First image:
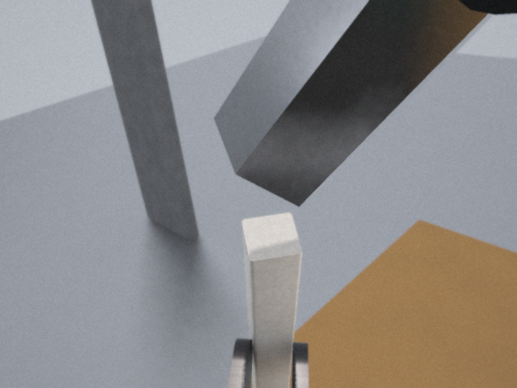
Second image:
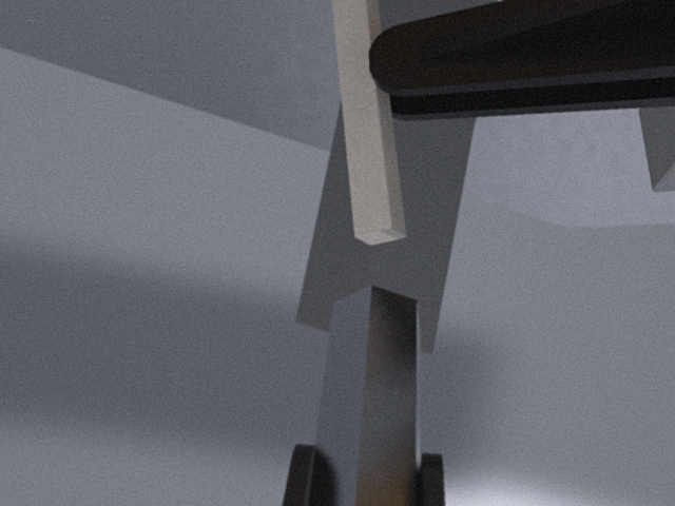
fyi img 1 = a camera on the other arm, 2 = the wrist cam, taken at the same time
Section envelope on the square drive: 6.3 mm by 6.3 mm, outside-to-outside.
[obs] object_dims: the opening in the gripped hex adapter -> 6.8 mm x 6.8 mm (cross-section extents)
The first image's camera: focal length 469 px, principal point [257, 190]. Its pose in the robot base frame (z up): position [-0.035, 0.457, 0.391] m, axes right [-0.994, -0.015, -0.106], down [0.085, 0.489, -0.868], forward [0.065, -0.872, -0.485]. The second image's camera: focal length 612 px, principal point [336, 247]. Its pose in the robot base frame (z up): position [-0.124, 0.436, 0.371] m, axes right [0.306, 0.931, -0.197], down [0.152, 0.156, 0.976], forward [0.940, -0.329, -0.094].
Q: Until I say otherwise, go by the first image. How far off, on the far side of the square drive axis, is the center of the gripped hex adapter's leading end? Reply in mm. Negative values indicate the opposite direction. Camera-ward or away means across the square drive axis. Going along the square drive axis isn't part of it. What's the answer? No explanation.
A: 2

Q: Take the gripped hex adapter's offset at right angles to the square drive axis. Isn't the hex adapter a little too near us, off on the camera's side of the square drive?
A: No

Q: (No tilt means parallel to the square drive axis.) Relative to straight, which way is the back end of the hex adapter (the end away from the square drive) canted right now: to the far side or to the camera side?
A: Far side

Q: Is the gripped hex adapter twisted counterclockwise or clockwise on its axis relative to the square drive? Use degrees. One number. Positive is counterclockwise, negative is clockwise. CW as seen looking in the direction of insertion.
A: -18

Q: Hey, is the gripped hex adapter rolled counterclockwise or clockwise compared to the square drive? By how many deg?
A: Clockwise, 18 degrees

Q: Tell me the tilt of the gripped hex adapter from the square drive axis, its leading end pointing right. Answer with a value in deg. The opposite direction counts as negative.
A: -31

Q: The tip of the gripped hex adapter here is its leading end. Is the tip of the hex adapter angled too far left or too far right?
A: Too far left

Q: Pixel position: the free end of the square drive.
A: [271, 235]

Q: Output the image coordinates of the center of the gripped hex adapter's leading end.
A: [272, 152]

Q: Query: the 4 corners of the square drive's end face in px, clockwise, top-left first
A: [241, 219], [290, 212], [303, 253], [249, 261]

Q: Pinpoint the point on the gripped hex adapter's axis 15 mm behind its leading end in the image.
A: [364, 38]

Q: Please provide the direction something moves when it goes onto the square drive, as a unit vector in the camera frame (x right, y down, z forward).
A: [0.01, 0.67, 0.74]

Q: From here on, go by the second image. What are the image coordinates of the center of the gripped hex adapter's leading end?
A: [377, 315]

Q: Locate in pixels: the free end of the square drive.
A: [380, 236]

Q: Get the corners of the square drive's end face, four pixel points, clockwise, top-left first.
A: [353, 236], [391, 227], [407, 237], [370, 245]

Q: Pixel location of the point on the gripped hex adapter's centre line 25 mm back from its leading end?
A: [367, 474]

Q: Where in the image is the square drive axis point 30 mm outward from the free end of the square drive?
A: [402, 438]

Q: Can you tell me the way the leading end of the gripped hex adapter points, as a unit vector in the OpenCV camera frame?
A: [0.10, -0.70, 0.71]

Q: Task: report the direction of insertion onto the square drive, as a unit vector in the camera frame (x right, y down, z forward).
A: [-0.08, -0.96, 0.28]

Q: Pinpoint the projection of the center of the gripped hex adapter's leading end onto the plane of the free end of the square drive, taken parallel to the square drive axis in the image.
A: [369, 238]

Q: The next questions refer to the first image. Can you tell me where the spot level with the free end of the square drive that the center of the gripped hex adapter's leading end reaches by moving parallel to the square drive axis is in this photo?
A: [271, 224]

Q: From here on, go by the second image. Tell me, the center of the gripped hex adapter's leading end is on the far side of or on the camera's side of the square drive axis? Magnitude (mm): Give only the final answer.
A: 0 mm
